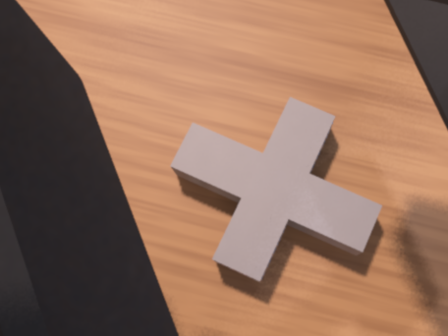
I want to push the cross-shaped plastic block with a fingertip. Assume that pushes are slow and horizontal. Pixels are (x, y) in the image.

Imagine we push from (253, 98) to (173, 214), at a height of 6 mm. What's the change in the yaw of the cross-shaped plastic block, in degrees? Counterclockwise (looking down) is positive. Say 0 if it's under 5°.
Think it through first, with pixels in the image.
In the image, it goes mostly down.
The center of mass is at (275, 189).
The push's line passes left of the center of mass.
Pushing down, left of the center of mass, turns it counterclockwise.
Answer: 48
